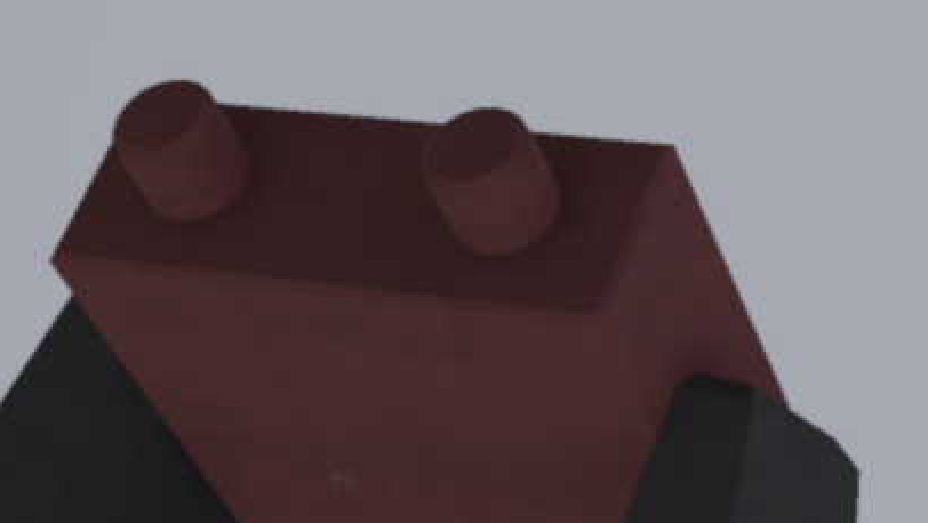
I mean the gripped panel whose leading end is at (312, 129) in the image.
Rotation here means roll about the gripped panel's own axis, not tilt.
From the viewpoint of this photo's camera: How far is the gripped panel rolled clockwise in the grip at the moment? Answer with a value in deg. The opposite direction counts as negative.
-6.5
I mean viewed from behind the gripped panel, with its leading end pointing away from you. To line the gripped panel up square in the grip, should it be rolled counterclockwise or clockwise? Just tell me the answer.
Counterclockwise
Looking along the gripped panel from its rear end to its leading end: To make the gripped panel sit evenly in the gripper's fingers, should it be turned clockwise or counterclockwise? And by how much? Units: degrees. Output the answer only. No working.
Counterclockwise, 6.5°
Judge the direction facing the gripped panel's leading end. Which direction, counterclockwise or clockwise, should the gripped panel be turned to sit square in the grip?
Clockwise
